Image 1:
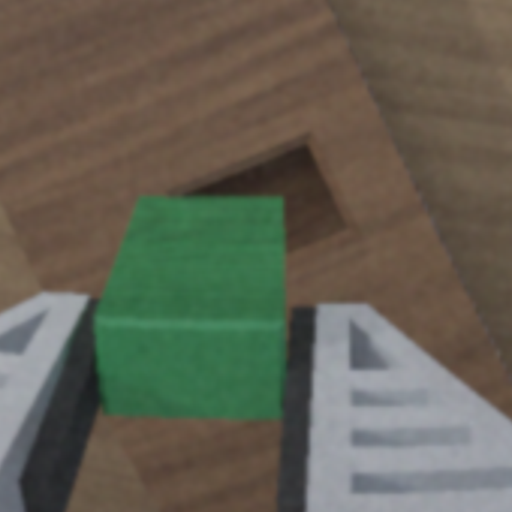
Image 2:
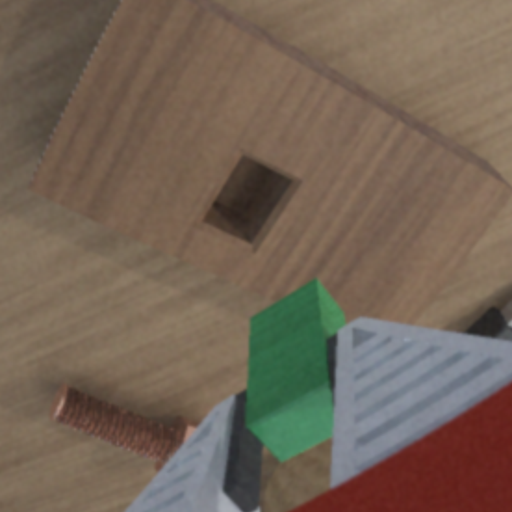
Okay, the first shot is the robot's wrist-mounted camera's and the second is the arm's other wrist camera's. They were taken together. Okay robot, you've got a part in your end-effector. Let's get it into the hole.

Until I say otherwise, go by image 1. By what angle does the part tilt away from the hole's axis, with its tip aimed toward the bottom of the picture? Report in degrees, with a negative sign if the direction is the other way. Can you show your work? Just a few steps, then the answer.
Tip at (212, 236)
30 mm back along its center line: (192, 364)
If it were straight, that would be at (169, 319)
The difference has a component of 44.7 px toward the bottom of the picture
At about 11.49 px/mm, that's 44.7 / 11.49 = 3.9 mm
Its rear end leans asin(3.9 / 30) = 7° that way, so its tip points toward the top of the picture
Final answer: -7
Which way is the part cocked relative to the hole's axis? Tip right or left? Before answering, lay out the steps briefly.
Tip at (212, 236)
30 mm back along its center line: (192, 364)
If it were straight, that would be at (169, 319)
The difference has a component of 21.7 px right
At about 12.67 px/mm, that's 21.7 / 12.67 = 1.7 mm
Its rear end leans asin(1.7 / 30) = 3° that way, so its tip points left
Final answer: left
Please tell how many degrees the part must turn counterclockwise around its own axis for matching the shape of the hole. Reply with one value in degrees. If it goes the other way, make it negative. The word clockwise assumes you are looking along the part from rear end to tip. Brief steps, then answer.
Across its tip, its midline runs from (147, 234) to (278, 236)
Matched to the hole, that would run from (153, 258) to (272, 212)
So it's rolled about 24° clockwise
Final answer: +24
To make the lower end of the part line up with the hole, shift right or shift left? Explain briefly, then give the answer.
Tip at (212, 236), hole at (264, 214)
Gap along the axis ≈ 38.4 mm
Pushed straight in, it lands at (245, 173)
Its miss has a component of 18.8 px left
Scale that way ≈ 7.36 px/mm
Offset = 18.8 / 7.36 = 2.6 mm
Final answer: right
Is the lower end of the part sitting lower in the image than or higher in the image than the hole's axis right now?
higher
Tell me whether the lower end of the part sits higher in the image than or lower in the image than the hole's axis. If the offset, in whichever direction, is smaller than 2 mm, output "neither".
higher
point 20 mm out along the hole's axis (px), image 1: (252, 249)
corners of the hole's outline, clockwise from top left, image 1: (180, 196), (307, 144), (348, 231), (221, 282)
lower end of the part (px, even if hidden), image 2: (296, 313)
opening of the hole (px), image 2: (247, 203)
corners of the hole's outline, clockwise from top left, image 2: (243, 157), (294, 183), (251, 247), (201, 224)
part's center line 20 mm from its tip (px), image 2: (301, 379)
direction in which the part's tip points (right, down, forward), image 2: [-0.03, -0.37, 0.93]
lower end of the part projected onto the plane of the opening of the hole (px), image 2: (271, 215)
